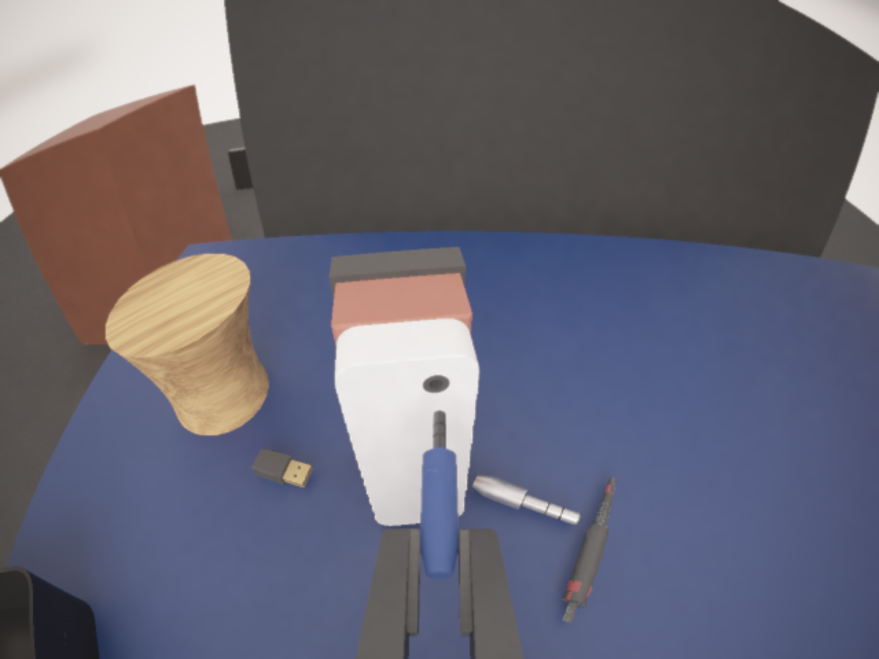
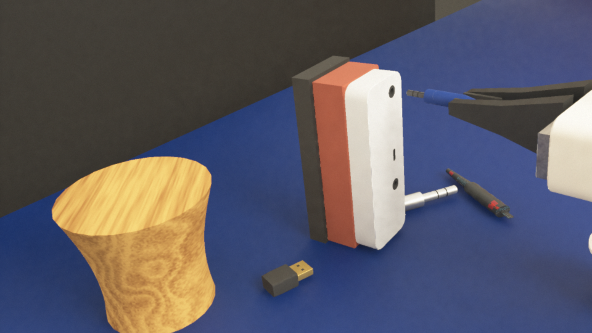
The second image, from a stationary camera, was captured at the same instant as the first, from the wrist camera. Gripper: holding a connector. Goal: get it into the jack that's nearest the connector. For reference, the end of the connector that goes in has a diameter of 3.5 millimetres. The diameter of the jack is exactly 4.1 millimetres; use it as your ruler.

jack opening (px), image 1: [436, 384]
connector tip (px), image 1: [439, 412]
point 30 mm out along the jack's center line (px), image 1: [451, 476]
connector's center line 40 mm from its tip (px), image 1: [439, 556]
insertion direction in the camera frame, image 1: [-0.13, -0.66, 0.74]
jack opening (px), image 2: [391, 91]
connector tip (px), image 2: [407, 92]
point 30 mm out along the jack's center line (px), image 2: [437, 97]
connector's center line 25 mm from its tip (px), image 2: [443, 98]
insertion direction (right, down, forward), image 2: [-0.80, -0.19, 0.57]
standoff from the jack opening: 11.0 mm
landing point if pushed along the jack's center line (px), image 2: [391, 90]
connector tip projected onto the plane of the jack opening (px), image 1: [434, 382]
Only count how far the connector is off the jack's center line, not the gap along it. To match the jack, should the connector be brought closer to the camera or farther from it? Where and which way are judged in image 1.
Farther
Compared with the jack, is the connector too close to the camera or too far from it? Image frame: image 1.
Too close
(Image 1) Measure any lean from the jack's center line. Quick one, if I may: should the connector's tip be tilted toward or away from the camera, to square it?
Toward
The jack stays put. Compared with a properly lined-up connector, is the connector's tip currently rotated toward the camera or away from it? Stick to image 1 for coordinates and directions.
The tip is rotated 2° away from the camera.
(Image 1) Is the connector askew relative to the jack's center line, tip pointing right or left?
right
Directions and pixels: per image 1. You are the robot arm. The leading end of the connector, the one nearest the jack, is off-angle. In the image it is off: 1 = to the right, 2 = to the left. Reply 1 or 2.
1
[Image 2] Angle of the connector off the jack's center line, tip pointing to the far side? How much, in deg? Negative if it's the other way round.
7
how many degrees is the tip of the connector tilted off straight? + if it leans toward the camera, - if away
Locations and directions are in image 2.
-7°
